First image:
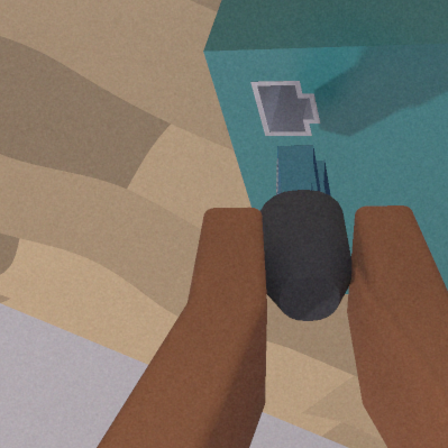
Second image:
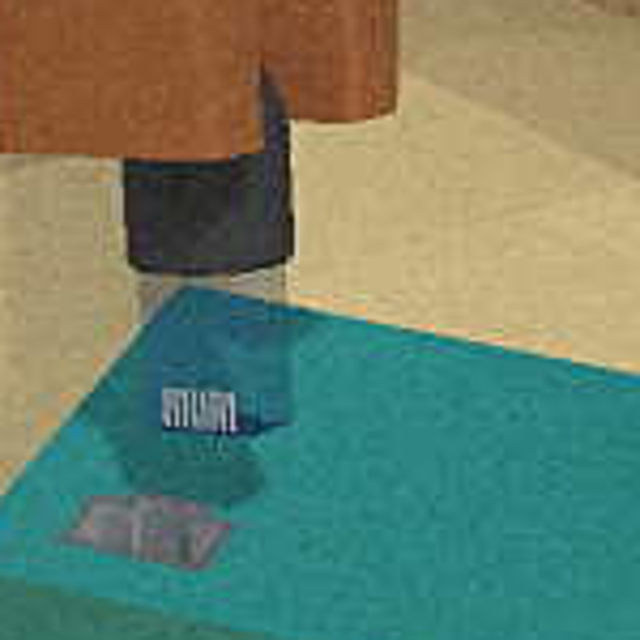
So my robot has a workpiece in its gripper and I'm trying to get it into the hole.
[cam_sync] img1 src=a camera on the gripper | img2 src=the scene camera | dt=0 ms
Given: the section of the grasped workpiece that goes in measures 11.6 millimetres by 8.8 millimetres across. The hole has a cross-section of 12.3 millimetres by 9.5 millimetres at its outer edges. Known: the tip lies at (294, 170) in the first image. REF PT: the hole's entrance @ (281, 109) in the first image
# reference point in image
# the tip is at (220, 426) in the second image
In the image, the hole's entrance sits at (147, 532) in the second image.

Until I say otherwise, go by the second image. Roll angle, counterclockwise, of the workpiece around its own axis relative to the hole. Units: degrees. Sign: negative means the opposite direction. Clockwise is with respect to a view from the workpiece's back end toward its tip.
-11

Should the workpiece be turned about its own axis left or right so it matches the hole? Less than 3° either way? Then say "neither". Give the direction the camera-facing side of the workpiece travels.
right

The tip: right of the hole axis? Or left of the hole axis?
right

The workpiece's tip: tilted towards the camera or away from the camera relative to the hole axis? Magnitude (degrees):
towards, 18°

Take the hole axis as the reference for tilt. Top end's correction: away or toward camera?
toward

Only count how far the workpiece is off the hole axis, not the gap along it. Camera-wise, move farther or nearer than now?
Nearer

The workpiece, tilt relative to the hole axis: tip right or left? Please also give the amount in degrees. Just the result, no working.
right, 4°
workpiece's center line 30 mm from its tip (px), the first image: (307, 281)
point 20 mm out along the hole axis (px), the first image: (262, 187)
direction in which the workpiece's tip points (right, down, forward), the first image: [-0.03, -0.51, 0.86]
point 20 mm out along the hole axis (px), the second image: (150, 340)
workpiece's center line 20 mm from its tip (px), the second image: (208, 207)
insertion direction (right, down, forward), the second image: [-0.04, 0.85, 0.52]
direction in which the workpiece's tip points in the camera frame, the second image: [0.05, 0.97, 0.24]
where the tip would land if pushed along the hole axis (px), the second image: (217, 527)
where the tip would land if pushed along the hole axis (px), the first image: (303, 129)
